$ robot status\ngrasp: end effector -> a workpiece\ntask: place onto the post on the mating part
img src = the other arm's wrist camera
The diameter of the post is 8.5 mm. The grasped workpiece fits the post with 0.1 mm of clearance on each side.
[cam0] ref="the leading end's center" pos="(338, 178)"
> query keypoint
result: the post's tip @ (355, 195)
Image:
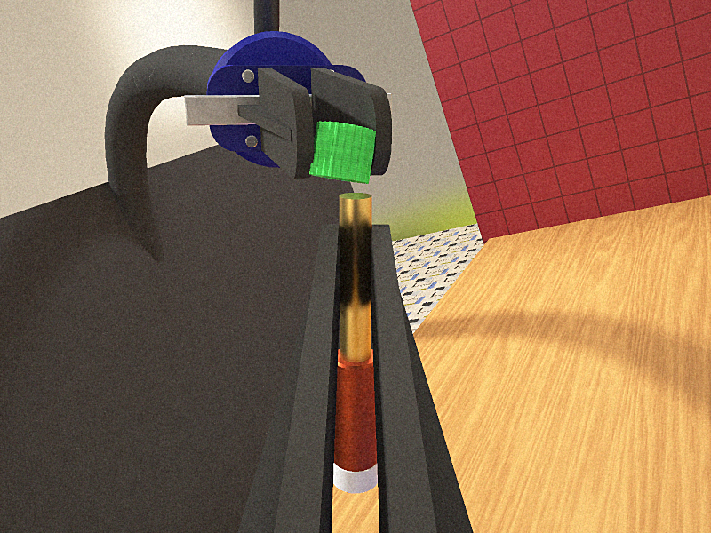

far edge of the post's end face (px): (355, 192)
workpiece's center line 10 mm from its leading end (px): (344, 140)
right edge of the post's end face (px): (372, 195)
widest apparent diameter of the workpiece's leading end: 56 px
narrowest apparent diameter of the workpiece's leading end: 2 px
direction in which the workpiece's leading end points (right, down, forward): [-0.15, 0.98, 0.10]
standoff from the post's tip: 3.4 mm
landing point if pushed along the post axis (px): (339, 191)
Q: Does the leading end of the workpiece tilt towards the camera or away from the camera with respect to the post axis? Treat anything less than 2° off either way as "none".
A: towards
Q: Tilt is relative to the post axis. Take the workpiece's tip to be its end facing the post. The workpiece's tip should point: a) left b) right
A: b
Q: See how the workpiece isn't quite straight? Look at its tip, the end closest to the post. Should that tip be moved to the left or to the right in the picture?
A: Right
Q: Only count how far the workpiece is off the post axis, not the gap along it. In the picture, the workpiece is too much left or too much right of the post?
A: Too much left
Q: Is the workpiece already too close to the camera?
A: No
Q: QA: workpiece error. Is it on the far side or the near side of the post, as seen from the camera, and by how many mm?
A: Far side, 5.5 mm
